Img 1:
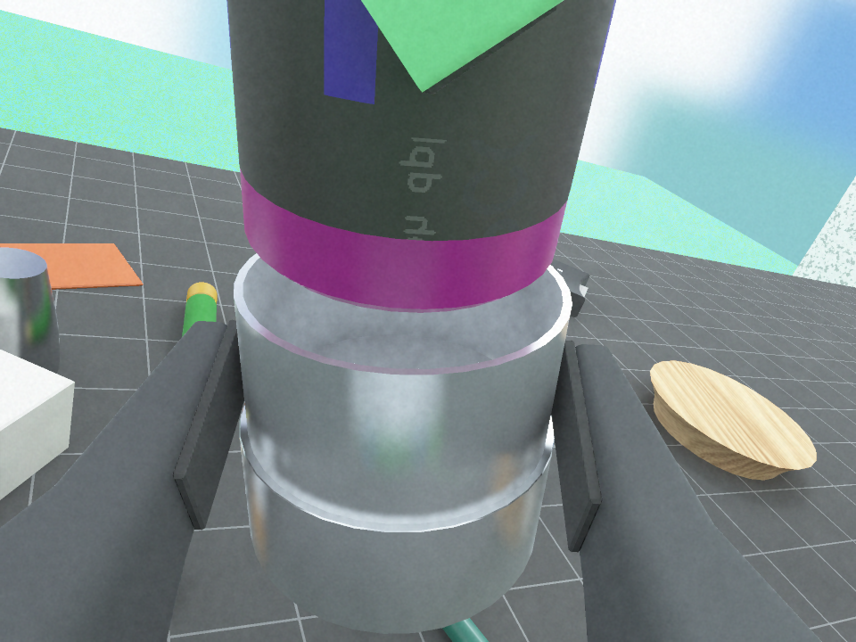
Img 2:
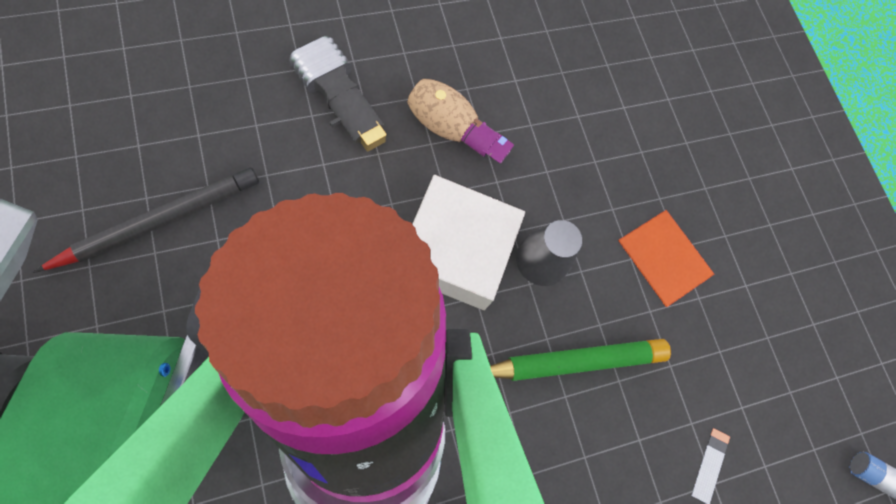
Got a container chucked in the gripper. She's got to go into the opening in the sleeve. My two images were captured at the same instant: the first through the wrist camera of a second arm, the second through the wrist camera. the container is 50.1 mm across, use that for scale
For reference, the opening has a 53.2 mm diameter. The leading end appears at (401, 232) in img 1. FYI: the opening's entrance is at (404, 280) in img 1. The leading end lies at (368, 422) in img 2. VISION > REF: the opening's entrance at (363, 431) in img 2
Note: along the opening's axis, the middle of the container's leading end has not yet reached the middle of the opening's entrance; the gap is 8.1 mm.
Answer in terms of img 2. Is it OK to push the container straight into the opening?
No. Swing the container's rear end 6.0 degrees right, pivoting on its leading end. Shift the container 2 mm left. Then guide it straight in.
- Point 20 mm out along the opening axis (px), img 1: (410, 164)
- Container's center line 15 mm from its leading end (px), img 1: (409, 144)
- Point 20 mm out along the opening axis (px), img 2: (362, 412)
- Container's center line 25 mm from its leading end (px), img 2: (359, 398)
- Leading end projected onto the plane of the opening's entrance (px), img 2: (368, 429)
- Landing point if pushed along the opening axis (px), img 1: (400, 276)
